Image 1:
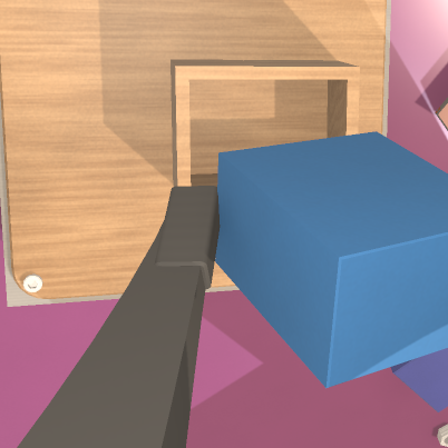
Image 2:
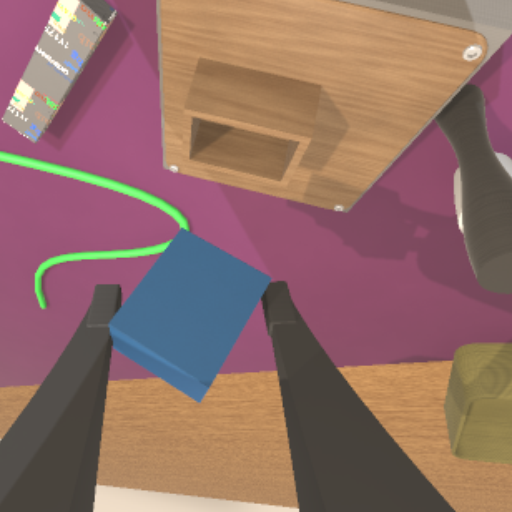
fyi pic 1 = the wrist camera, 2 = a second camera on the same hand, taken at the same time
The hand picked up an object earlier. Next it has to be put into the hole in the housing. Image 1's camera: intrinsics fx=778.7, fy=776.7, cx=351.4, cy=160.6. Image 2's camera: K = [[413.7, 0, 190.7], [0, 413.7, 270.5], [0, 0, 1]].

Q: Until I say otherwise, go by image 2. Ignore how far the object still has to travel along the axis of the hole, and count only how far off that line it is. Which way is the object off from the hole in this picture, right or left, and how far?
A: Right, 3.4 mm

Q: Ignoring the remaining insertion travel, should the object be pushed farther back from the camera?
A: Yes.

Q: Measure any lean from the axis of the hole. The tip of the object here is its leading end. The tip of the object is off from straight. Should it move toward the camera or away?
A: toward

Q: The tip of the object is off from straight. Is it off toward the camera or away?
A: away

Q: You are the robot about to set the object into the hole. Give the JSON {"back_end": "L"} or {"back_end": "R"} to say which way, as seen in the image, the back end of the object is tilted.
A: {"back_end": "L"}

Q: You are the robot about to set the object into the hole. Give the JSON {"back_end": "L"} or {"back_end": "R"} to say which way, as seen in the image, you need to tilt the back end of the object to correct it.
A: {"back_end": "R"}
